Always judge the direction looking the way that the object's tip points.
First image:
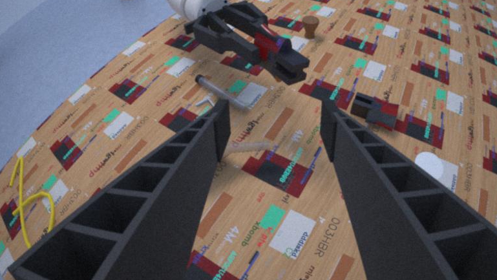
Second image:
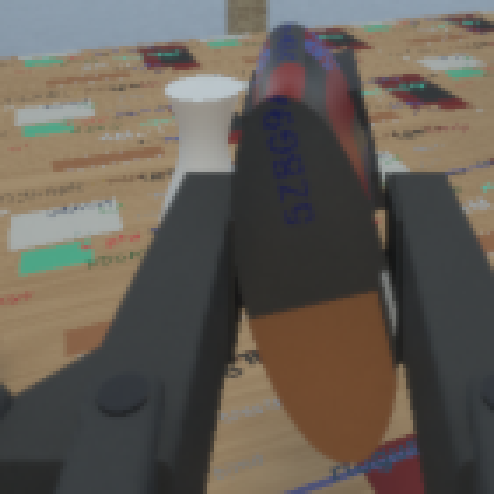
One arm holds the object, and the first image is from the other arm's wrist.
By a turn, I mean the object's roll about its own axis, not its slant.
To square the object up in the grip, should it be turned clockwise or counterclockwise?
clockwise
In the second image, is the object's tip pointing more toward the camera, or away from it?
away
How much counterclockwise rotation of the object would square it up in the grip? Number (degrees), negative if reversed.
-12.6
